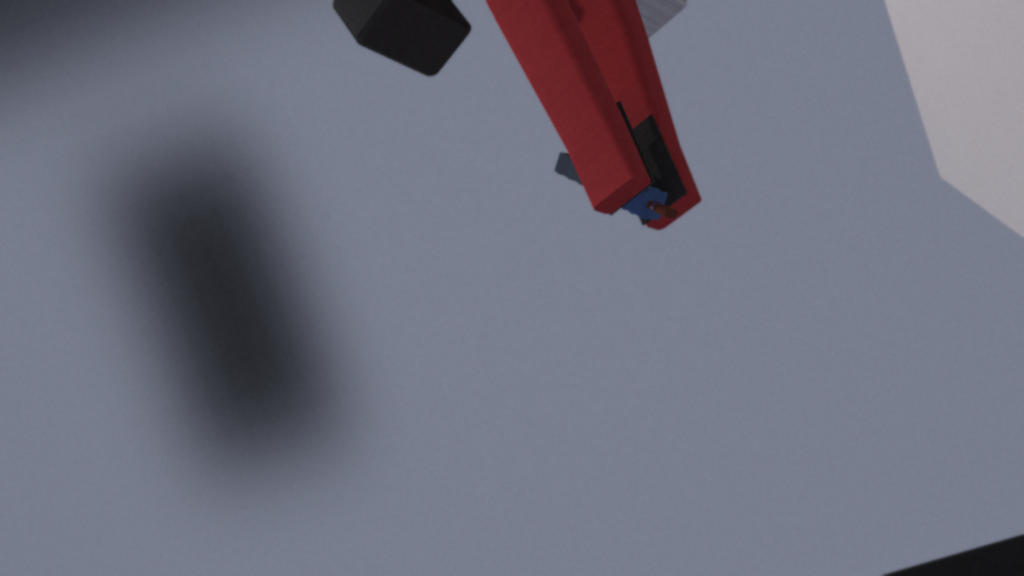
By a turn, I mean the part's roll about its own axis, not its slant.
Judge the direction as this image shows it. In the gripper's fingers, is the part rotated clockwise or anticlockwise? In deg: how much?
7.8° anticlockwise
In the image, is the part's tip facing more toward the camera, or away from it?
Toward
